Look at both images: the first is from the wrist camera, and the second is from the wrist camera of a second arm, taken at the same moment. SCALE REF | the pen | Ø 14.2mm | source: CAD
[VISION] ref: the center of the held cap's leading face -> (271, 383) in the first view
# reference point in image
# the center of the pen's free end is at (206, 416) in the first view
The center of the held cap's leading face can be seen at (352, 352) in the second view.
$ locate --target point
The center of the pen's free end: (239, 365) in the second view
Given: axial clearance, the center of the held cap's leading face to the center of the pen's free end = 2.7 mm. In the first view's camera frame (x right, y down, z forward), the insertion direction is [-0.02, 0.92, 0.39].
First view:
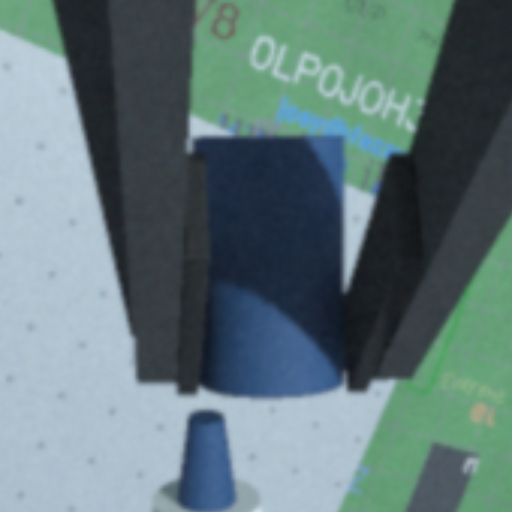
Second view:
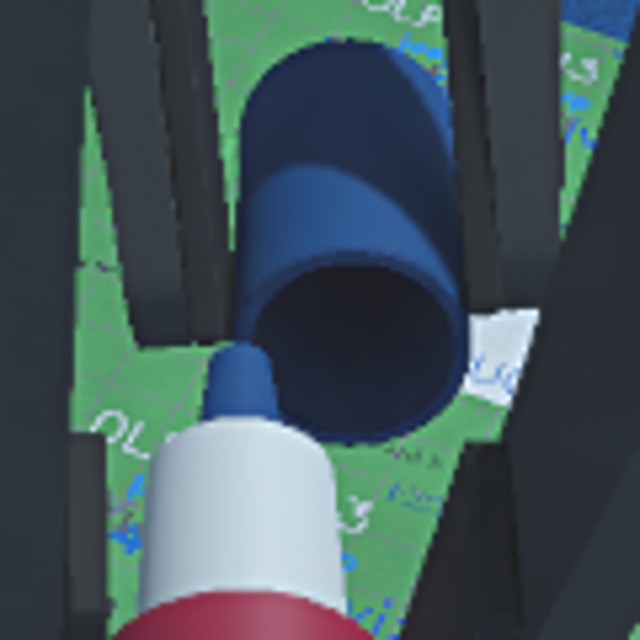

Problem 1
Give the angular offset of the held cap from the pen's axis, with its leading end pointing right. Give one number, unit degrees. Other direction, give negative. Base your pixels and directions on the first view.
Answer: 1

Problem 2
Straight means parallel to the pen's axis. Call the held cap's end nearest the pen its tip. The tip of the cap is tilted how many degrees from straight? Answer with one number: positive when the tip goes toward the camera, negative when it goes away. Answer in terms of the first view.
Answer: +11°

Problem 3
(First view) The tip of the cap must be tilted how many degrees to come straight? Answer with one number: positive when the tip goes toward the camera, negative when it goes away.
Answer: -11°

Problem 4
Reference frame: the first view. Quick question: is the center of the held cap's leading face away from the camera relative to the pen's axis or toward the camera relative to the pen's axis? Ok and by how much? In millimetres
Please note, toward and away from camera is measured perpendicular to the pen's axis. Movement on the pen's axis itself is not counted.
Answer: Away, 3.4 mm

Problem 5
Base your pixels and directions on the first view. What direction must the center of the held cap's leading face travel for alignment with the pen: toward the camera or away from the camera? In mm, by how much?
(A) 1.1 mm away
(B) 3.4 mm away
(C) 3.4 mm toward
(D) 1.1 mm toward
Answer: C
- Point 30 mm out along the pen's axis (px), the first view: (204, 158)
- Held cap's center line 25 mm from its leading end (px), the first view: (268, 166)
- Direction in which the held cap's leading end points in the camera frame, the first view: [0.01, 0.98, 0.20]
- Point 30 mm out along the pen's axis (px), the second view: (236, 72)
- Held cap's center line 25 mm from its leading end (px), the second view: (347, 162)
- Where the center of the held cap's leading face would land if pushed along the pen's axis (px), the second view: (353, 381)
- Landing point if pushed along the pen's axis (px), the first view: (271, 405)
